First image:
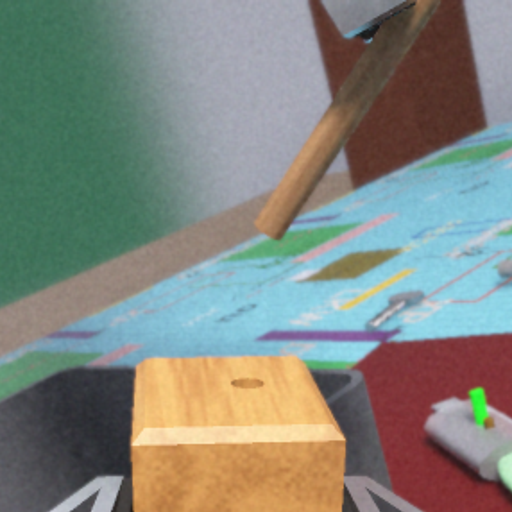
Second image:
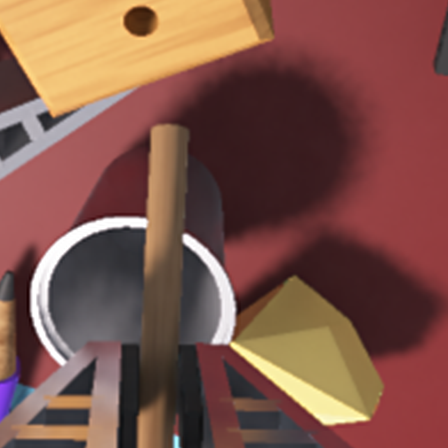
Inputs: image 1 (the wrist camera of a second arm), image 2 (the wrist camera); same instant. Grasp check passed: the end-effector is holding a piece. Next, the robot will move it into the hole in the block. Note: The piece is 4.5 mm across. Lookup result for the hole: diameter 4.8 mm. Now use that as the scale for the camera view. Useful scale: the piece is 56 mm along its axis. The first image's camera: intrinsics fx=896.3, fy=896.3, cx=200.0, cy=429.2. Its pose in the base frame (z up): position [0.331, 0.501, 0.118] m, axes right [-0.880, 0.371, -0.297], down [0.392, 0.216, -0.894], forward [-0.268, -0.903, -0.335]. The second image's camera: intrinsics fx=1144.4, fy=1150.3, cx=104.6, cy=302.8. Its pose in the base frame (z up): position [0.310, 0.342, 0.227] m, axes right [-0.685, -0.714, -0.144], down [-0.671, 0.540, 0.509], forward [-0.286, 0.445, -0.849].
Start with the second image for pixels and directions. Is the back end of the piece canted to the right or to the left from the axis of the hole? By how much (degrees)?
left, 1 deg
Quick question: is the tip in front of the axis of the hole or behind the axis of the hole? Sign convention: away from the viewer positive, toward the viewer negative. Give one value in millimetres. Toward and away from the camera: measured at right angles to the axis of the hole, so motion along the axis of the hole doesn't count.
1.3
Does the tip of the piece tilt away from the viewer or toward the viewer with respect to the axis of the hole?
toward
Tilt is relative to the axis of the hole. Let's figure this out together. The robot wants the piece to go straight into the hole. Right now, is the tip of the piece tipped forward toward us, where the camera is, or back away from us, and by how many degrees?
Forward toward us, 33 degrees.
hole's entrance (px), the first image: (247, 383)
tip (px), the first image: (268, 230)
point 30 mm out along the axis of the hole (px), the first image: (250, 165)
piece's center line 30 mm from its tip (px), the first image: (400, 28)
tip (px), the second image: (169, 130)
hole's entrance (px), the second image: (140, 21)
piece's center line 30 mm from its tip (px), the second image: (158, 380)
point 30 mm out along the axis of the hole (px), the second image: (134, 170)
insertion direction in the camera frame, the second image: [0.05, -0.73, 0.68]
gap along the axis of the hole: 21.1 mm
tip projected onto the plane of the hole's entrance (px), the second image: (171, 30)
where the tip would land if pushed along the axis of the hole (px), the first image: (264, 376)
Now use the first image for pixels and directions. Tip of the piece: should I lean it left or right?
Right.
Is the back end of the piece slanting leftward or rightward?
It slants rightward.
